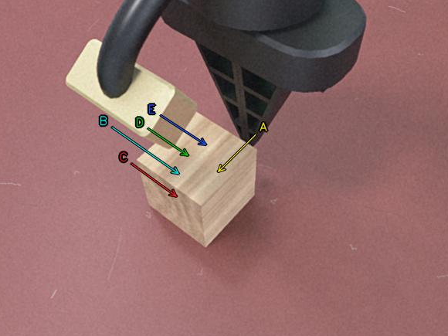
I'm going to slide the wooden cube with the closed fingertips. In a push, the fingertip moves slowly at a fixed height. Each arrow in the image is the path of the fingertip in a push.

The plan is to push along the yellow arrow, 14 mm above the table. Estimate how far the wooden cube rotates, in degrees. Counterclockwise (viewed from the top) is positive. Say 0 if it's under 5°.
0
